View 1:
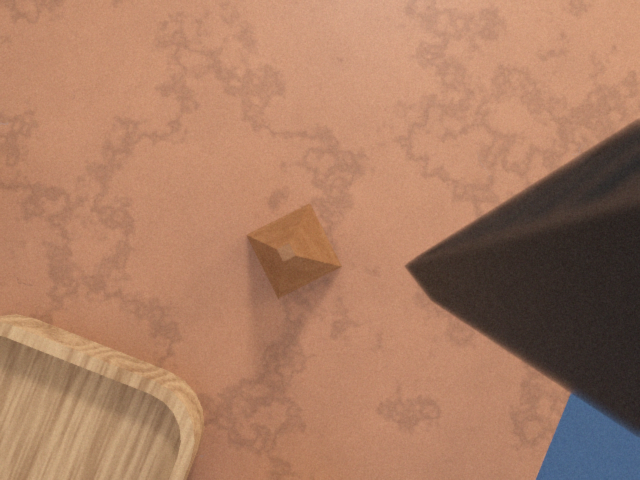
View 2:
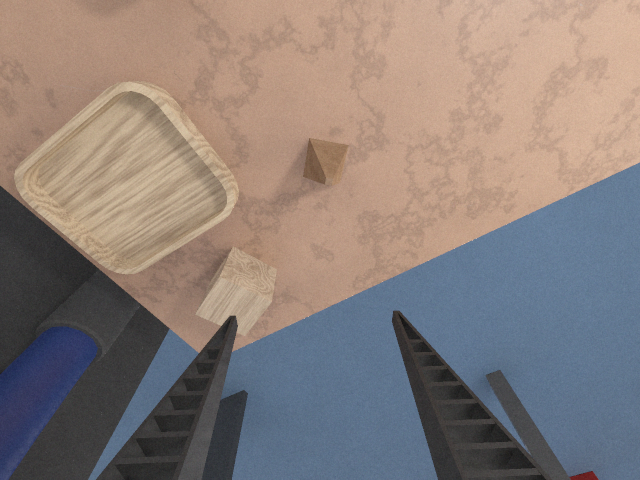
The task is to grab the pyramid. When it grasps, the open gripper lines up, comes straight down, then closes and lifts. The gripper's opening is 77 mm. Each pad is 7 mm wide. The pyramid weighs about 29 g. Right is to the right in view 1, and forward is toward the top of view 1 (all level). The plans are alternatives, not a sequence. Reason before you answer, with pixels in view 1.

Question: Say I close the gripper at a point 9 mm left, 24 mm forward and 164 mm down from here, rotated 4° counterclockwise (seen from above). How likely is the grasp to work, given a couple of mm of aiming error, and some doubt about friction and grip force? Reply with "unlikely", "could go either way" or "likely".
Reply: Open fingertips: (215, 309) and (331, 205)
Their height above the table: 49 mm
Way in: clear.
The fingers overlap it by 20 mm from their tips.
Width at the pads: 17 mm
Once gripped, the pads press on it about 20° from head-on.
Weight: about 29 g
Center of mass: (292, 251), 3 mm horizontally from the middle of where it's gripped
The pads can hold that.
Answer: likely

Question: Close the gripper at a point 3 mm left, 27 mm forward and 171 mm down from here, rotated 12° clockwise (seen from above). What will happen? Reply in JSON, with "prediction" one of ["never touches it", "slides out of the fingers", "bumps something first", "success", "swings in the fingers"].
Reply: Open fingertips: (219, 283) and (355, 217)
Their height above the table: 41 mm
Way in: clear.
The fingers overlap it by 27 mm from their tips.
Width at the pads: 19 mm
Once gripped, the pads press on it about 15° from head-on.
Weight: about 29 g
Center of mass: (292, 251), 1 mm horizontally from the middle of where it's gripped
The pads can hold that.
Answer: {"prediction": "success"}

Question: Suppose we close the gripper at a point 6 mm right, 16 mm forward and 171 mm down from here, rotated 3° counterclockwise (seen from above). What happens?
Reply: Open fingertips: (246, 322) and (361, 222)
Their height above the table: 41 mm
Way in: clear.
The fingers overlap it by 11 mm from their tips.
They meet a corner or a slope.
That's too steep for friction to hold.
Answer: It slips out as the fingers close.

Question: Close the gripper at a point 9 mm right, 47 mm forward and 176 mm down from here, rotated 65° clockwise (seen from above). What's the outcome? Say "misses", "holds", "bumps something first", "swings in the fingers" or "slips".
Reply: Open fingertips: (244, 178) and (376, 245)
Their height above the table: 36 mm
Way in: clear.
Between the pads: nothing. They close 3 mm to the side of it.
Answer: misses
